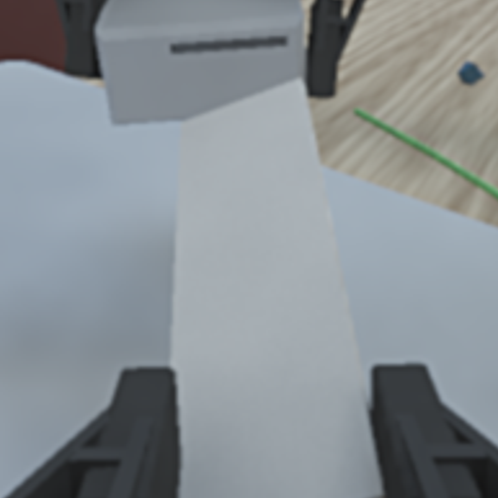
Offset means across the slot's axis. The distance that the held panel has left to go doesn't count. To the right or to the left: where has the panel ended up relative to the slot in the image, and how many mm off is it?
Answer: To the right, 2.2 mm
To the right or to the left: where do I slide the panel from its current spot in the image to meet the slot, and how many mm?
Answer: To the left, 2.2 mm
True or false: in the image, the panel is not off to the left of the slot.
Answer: True
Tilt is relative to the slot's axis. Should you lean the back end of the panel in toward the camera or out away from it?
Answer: toward
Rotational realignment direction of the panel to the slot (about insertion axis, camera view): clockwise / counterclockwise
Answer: clockwise
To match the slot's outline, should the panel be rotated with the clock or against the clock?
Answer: with
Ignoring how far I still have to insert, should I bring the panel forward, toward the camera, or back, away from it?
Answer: I should bring it forward.
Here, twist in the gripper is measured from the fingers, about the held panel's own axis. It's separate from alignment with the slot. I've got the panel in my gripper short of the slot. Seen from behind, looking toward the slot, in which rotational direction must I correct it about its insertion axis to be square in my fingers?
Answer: Clockwise
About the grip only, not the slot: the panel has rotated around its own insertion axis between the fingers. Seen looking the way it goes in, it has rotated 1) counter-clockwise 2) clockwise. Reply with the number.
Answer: 1
